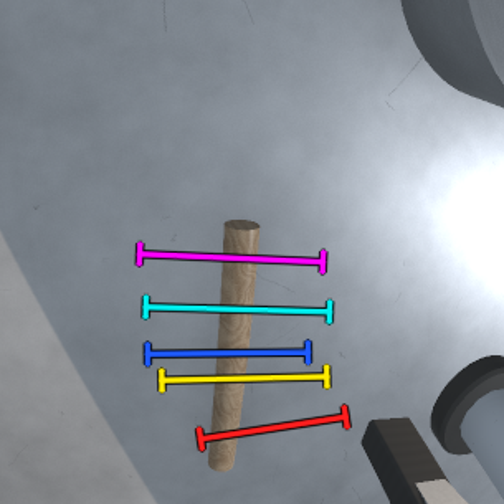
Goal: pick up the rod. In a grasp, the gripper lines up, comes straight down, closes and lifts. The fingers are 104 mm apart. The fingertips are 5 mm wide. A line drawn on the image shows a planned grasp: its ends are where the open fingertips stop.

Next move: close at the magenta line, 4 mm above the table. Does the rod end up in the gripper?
Yes
